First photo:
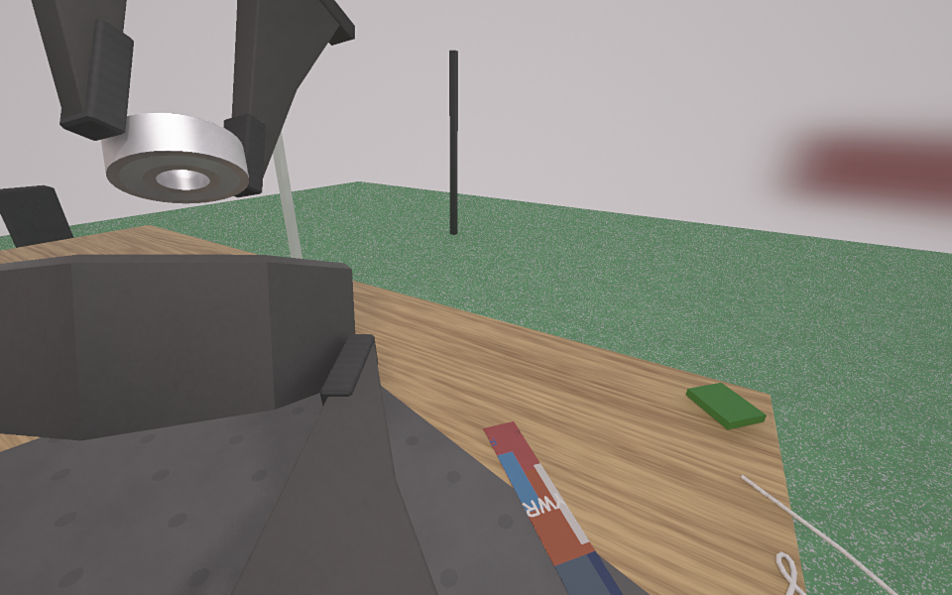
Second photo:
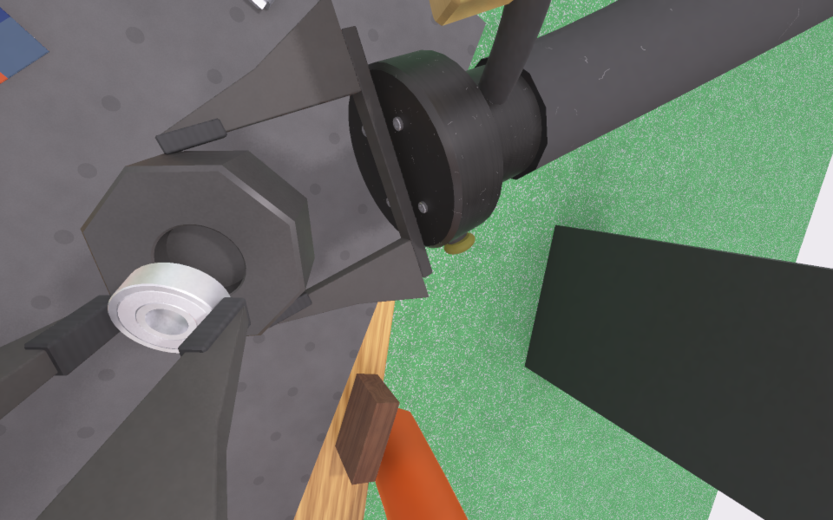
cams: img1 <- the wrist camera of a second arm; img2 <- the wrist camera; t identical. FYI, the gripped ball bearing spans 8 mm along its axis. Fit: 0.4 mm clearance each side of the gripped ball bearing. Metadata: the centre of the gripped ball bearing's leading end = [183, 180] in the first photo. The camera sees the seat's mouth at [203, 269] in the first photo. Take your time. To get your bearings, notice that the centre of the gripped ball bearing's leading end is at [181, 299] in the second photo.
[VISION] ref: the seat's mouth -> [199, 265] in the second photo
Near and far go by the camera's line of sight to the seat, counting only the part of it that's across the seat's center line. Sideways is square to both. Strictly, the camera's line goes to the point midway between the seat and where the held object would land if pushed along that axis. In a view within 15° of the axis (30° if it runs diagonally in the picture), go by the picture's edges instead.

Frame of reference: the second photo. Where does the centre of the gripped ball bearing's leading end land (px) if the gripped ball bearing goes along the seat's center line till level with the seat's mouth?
[210, 266]
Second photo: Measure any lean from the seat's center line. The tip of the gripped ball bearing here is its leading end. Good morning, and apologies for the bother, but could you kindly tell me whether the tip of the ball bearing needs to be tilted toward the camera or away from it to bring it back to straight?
Away
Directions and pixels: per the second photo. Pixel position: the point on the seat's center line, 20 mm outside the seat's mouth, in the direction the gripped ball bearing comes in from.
[165, 301]
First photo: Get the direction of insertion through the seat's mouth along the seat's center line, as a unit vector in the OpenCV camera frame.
[0.05, 1.00, 0.01]
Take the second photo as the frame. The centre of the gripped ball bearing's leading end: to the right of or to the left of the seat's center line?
right
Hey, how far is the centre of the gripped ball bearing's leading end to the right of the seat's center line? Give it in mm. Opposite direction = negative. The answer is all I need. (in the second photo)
2.4
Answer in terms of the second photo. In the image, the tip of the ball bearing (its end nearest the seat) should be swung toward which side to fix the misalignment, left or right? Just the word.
right
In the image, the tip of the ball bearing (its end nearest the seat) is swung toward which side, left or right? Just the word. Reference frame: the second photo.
left
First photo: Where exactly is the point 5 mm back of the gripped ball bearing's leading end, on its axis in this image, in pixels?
[180, 157]
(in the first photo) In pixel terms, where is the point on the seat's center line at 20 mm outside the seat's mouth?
[198, 176]
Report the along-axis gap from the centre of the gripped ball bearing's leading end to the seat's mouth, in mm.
18.5 mm
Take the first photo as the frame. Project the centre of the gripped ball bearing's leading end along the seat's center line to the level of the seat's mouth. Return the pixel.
[188, 268]
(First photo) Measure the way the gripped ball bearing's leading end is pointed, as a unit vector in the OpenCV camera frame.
[0.23, 0.97, -0.10]
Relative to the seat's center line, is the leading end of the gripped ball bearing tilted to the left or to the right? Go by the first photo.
right
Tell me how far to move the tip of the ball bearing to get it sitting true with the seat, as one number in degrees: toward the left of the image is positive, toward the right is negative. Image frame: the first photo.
5°
